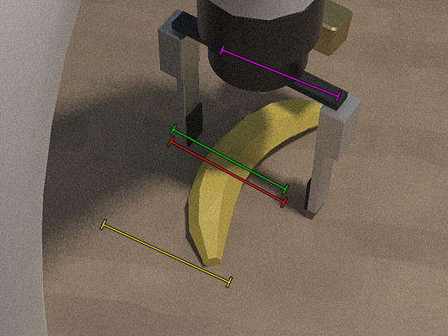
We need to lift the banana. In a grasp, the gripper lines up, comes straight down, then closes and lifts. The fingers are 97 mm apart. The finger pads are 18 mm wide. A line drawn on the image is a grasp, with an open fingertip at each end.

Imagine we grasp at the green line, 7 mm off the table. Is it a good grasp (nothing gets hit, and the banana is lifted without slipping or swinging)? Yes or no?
Yes
